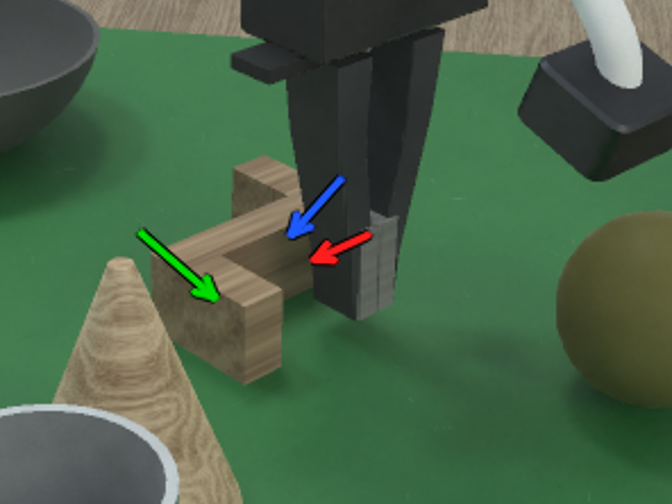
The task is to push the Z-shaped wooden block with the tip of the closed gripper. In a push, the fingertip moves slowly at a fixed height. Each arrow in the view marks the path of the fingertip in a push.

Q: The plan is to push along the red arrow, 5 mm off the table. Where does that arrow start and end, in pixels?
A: From [367, 235] to [314, 259]

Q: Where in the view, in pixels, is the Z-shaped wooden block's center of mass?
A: [255, 261]

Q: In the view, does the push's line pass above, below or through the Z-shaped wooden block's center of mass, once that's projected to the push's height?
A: Through it

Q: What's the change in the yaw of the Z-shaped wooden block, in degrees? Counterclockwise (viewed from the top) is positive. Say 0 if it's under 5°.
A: 0
